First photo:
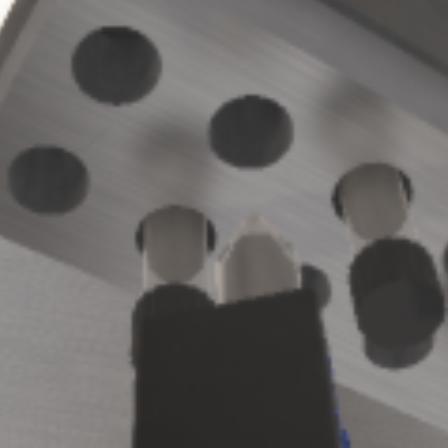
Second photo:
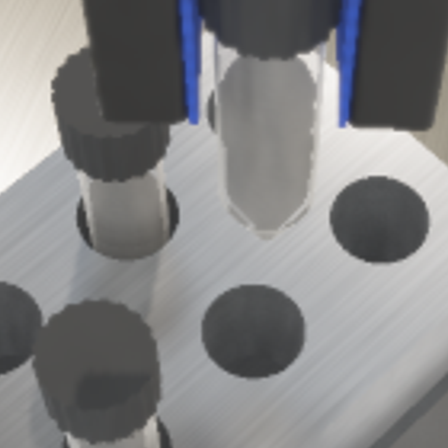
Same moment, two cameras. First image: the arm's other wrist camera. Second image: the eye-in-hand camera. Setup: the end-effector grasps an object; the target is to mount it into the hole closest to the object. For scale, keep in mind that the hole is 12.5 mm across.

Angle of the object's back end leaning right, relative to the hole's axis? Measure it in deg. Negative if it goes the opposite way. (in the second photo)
0

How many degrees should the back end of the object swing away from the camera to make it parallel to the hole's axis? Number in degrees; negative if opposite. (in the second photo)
0

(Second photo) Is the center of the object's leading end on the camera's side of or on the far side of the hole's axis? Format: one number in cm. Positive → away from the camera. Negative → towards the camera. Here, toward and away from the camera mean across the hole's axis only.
+0.1
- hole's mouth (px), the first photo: (251, 133)
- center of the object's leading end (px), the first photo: (253, 222)
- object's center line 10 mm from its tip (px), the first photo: (258, 273)
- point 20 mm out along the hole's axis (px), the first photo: (259, 214)
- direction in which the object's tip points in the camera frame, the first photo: [0.00, -0.69, 0.72]
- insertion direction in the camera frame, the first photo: [0.00, -0.69, 0.72]
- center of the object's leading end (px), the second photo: (266, 230)
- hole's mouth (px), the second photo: (253, 330)
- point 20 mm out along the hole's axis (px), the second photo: (253, 251)
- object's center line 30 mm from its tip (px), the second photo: (269, 64)
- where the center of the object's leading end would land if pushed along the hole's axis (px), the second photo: (265, 326)
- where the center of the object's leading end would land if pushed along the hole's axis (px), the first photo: (244, 126)
